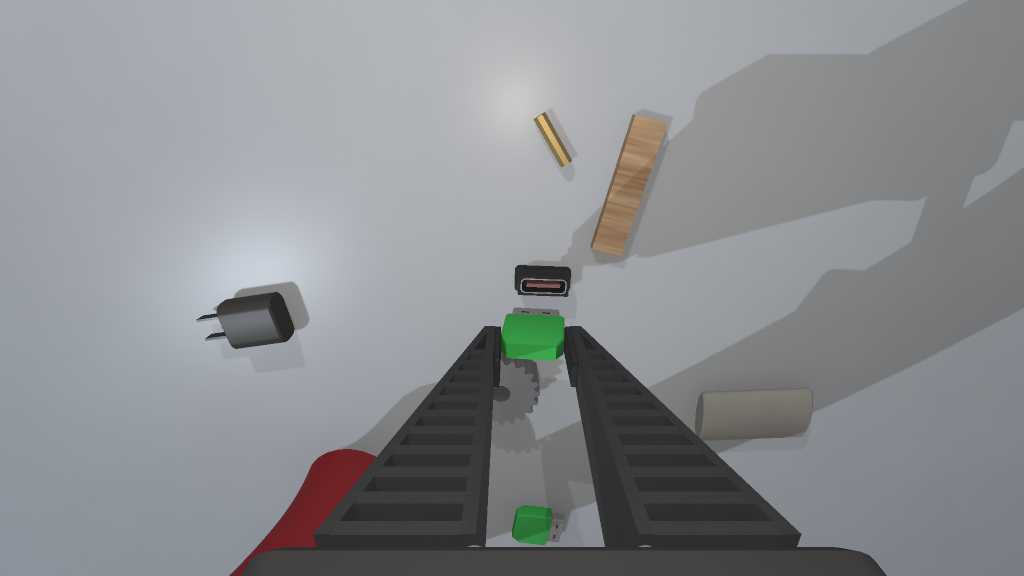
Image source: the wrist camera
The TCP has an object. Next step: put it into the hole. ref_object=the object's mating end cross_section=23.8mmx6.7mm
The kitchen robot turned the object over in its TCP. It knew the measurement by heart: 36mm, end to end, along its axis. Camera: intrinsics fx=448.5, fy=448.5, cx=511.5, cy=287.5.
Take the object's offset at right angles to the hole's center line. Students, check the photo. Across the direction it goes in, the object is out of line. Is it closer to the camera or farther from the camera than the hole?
Farther
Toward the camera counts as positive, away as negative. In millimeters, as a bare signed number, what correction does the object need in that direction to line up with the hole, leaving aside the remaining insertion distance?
4
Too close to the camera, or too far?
Too far.
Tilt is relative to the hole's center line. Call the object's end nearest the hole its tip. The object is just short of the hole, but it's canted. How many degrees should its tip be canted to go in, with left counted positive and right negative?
+6°
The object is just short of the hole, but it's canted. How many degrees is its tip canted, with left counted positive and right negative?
-6°
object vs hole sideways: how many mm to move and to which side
6 mm, right
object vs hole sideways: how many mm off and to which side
6 mm, left
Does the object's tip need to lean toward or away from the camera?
It needs to lean away from the camera.
